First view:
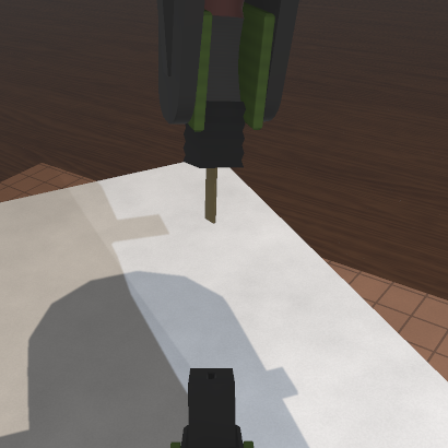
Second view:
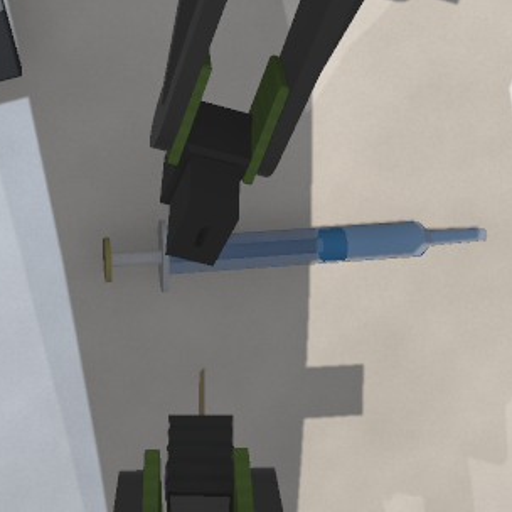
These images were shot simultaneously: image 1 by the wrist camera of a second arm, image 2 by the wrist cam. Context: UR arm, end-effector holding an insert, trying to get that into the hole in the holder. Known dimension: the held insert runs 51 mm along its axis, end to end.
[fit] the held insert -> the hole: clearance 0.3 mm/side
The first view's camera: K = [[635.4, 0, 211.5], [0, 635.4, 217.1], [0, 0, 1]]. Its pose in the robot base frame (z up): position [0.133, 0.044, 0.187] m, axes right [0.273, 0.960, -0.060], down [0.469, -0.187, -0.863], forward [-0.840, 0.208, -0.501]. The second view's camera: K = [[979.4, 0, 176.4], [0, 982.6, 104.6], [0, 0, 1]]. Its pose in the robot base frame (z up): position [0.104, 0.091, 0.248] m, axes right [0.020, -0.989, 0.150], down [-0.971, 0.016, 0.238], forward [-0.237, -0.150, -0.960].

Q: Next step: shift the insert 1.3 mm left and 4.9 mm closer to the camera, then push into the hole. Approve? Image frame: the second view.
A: Not yet. That move goes the wrong way. Tilt the insert's tail end 13° farther from the camera, pivoting on its leading end. Twist it 19° clockwise, as seen from its tail end. Move the insert 1.3 mm left and 4.9 mm farther from the camera. Then slide it straight in.
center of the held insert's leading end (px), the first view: (210, 221)
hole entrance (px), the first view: (211, 375)
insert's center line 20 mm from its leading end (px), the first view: (214, 109)
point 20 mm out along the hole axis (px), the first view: (210, 269)
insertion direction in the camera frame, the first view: [0.01, 1.00, -0.03]
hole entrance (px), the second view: (201, 237)
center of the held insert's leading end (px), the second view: (202, 381)
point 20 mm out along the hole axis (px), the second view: (195, 344)
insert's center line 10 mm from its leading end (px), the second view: (201, 439)
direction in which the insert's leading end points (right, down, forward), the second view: [0.03, -0.50, 0.86]
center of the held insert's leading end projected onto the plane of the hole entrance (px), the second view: (210, 218)
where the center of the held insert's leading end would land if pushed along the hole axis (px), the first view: (212, 381)

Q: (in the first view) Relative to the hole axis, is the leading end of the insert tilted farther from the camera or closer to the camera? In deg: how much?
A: 13° farther

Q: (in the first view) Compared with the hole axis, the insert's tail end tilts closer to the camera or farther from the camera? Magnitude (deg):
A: 13° closer

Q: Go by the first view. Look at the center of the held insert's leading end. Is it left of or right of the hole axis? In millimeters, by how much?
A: 0.2 mm right
